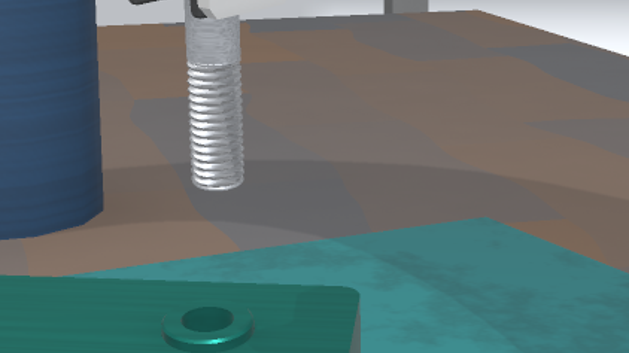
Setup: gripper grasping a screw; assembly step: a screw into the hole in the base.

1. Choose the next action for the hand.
Move the screw 2.9 mm left. Then push it straight in.
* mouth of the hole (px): (207, 319)
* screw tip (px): (217, 181)
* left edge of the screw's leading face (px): (192, 182)
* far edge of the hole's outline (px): (206, 306)
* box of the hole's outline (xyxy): [180, 306, 234, 332]
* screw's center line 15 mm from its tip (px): (214, 86)
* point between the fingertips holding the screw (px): (203, 2)
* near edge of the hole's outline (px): (207, 332)
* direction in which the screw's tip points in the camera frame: [0.03, 0.92, 0.39]
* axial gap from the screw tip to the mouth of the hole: 22.9 mm
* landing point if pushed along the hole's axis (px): (225, 317)
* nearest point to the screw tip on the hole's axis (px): (198, 182)
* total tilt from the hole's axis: 2°
